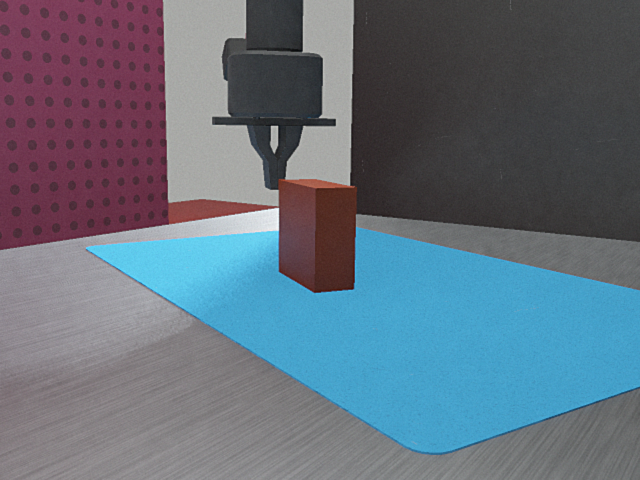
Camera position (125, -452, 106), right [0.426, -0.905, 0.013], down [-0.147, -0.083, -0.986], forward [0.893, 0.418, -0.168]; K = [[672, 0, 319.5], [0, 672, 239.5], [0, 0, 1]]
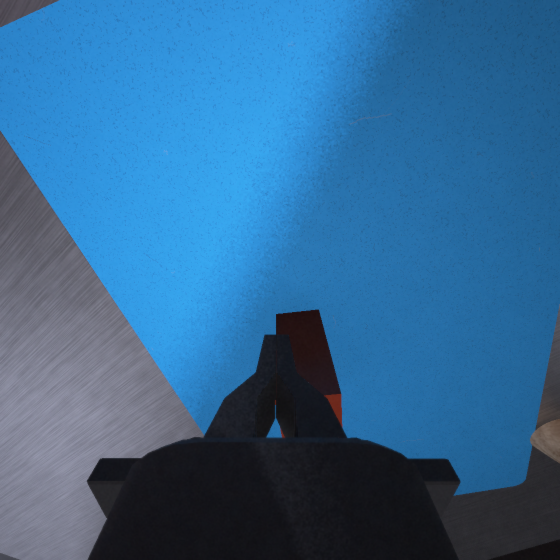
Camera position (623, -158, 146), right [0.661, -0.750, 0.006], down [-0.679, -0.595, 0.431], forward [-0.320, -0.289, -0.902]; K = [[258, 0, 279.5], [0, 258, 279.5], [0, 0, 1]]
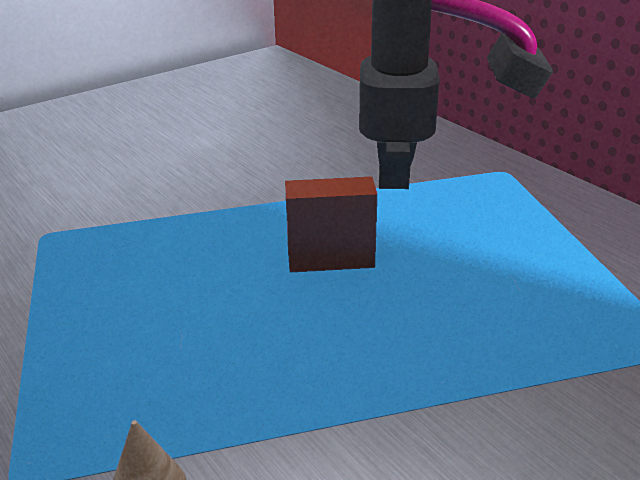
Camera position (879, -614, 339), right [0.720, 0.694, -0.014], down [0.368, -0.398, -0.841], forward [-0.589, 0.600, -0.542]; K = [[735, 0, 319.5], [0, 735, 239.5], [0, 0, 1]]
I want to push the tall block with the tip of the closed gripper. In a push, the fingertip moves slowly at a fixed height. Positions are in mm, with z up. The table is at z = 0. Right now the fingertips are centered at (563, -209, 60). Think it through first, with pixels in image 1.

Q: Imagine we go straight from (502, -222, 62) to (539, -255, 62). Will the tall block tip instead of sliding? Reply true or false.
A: Center of mass: (314, 232)
Path: (245, 192) to (315, 190)
The push is 62 mm up, and the edge of the base is 14 mm past the center of mass.
Tipping takes table friction over about 0.2, and most tables have more.
Answer: true
